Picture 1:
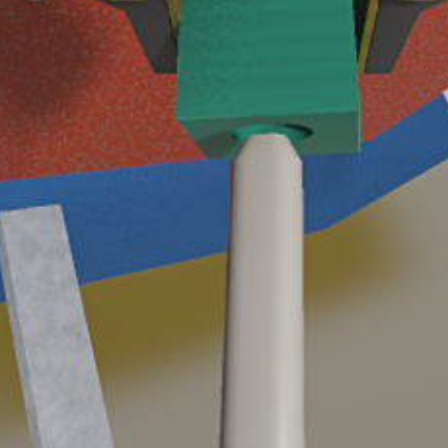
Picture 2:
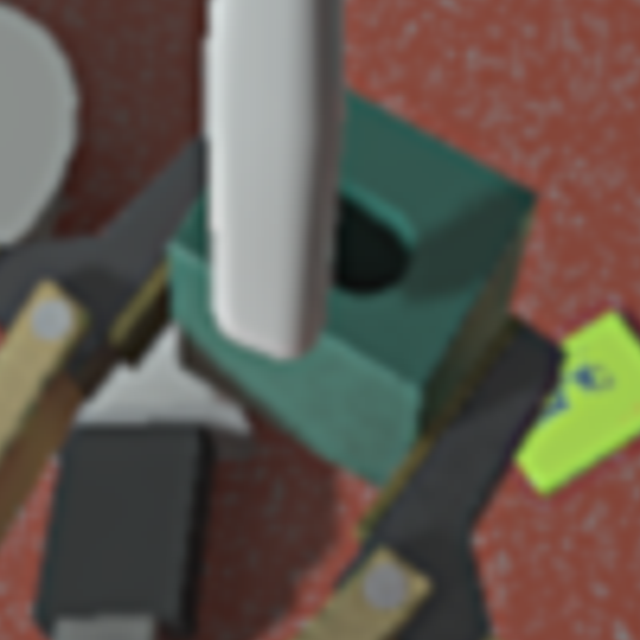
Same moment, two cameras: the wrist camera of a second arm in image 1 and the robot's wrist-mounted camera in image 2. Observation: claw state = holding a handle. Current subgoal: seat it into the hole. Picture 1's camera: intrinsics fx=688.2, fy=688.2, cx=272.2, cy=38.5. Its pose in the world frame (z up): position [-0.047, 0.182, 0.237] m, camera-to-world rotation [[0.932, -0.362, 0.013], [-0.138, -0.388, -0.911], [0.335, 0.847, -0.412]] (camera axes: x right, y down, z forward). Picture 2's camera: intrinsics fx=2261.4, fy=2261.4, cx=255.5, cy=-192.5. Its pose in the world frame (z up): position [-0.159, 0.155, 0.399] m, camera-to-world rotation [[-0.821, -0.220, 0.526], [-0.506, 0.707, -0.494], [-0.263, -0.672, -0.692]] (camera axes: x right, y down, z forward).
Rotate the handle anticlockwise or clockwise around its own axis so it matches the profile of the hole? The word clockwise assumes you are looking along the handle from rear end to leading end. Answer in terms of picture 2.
clockwise

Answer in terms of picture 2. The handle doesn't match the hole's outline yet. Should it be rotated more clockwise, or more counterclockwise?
It should be rotated more clockwise.

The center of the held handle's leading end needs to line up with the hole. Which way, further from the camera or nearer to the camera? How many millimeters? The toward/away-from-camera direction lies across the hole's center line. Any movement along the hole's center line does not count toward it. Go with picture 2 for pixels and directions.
further, 12.3 mm

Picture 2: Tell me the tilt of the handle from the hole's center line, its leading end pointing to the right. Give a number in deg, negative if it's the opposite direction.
0

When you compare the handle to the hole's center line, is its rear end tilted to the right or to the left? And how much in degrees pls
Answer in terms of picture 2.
0°

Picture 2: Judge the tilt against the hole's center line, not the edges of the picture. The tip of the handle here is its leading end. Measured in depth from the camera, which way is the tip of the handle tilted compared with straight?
Away from the camera

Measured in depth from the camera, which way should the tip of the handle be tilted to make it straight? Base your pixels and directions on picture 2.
Toward the camera
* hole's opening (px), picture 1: [271, 133]
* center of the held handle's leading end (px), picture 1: [266, 138]
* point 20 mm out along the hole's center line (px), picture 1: [273, 250]
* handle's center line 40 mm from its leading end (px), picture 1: [261, 434]
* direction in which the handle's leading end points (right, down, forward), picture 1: [0.01, -0.90, 0.44]
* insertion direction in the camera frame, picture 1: [-0.02, -0.91, 0.42]
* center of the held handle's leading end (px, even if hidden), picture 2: [269, 328]
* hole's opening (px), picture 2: [346, 237]
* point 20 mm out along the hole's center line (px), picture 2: [353, 158]
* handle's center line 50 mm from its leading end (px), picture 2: [275, 134]
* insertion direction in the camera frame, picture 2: [0.00, 0.55, 0.84]
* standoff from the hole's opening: 5.1 mm
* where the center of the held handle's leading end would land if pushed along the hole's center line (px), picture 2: [269, 346]
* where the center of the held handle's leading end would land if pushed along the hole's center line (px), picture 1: [266, 107]

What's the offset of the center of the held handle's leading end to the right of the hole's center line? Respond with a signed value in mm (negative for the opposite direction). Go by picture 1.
-0.9

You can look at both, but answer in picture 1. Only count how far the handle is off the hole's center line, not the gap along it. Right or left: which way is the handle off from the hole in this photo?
It's off to the left.
